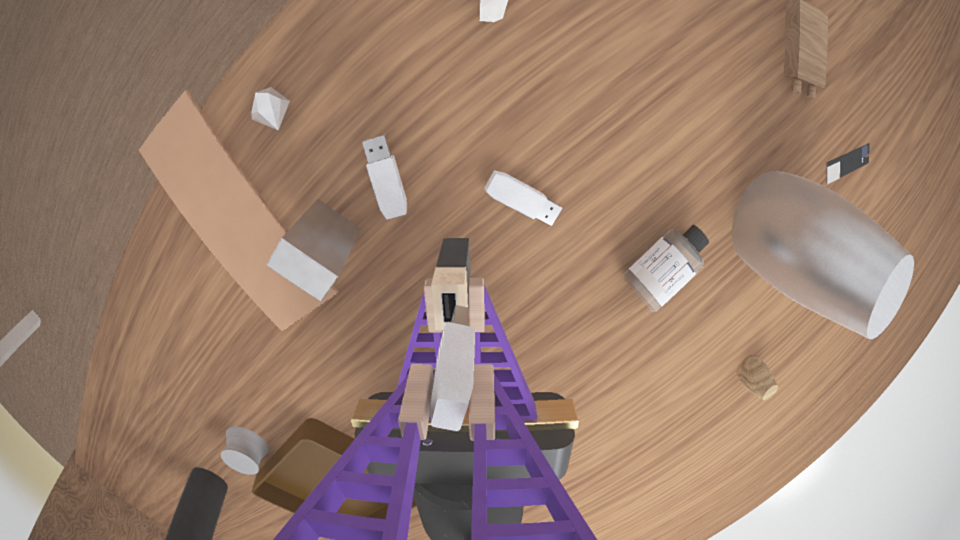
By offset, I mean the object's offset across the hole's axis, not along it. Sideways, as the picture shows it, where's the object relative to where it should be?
Too far right

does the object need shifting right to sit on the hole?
no

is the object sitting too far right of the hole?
yes

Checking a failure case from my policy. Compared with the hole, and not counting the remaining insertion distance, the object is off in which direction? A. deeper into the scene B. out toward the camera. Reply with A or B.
A

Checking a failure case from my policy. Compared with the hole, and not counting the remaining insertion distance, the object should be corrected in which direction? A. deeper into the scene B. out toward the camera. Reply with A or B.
B

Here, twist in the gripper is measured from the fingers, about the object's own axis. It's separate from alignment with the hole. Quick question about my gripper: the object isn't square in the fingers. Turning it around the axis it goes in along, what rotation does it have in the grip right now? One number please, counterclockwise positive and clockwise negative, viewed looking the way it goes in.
-14.9°

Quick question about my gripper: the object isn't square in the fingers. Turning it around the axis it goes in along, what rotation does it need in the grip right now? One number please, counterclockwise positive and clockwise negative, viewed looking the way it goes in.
14.9°

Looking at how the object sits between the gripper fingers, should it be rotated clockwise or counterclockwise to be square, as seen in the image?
Counterclockwise

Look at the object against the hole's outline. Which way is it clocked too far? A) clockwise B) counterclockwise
A

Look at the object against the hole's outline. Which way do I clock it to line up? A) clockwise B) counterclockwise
B
